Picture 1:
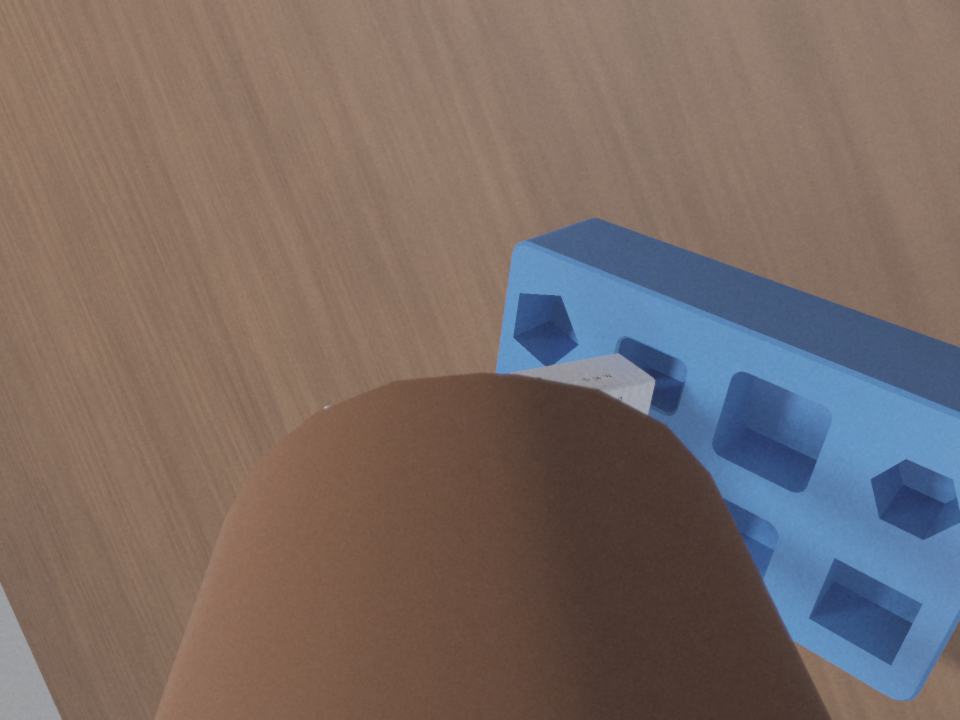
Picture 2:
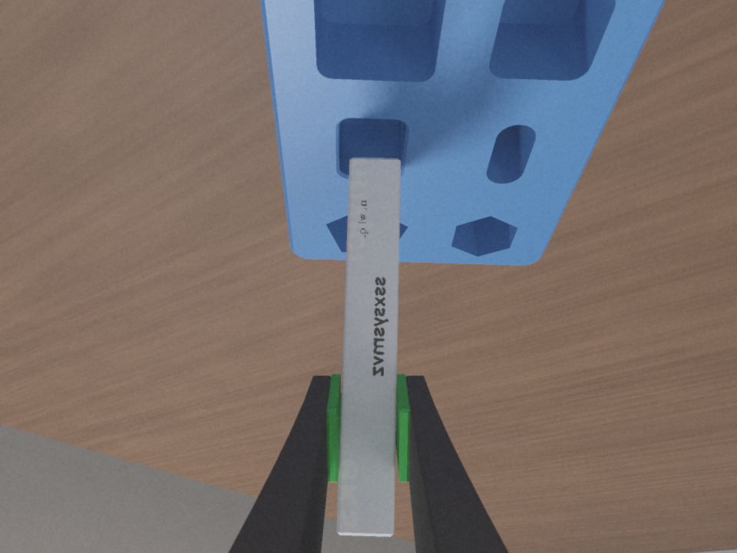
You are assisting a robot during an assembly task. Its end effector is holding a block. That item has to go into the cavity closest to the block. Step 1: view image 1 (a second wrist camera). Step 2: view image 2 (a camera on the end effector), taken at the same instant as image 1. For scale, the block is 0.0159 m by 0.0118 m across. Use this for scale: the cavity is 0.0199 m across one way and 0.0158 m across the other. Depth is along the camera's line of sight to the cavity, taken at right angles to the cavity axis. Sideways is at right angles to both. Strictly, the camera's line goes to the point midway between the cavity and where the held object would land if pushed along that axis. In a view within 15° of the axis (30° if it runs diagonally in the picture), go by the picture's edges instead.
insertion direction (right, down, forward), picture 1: [0.65, -0.31, 0.70]
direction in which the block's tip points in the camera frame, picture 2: [0.03, -0.98, 0.20]
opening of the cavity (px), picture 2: x=371, y=151
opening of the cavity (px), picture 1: x=646, y=375
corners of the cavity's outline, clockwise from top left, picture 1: x=620, y=335, x=687, y=364, x=673, y=416, x=609, y=386
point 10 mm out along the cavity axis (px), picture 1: x=627, y=388

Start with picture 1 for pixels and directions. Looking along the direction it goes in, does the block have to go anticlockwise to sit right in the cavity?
No
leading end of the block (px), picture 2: x=375, y=169
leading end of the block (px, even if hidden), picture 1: x=633, y=385
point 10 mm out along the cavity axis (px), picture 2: x=370, y=182

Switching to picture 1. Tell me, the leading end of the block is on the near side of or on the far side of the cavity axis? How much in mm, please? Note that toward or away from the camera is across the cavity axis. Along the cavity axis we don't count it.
1.2 mm to the far side

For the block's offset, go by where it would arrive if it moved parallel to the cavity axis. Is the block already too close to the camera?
No
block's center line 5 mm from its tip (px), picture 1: x=618, y=388

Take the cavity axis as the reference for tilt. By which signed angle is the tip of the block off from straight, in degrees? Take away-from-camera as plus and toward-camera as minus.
-13°

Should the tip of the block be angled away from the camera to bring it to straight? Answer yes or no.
yes
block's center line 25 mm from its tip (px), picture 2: x=372, y=271

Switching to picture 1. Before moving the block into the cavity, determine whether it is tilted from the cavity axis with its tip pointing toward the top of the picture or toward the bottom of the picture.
down

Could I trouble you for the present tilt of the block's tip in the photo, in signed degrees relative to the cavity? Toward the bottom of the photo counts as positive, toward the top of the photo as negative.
+16°
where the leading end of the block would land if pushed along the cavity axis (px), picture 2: x=375, y=153
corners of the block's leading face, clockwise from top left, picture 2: x=352, y=157, x=398, y=158, x=396, y=180, x=354, y=179
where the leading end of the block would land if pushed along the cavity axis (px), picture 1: x=643, y=378

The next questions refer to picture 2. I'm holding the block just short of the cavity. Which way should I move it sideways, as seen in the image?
Left.

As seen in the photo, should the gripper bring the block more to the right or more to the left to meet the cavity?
It should bring it more to the left.
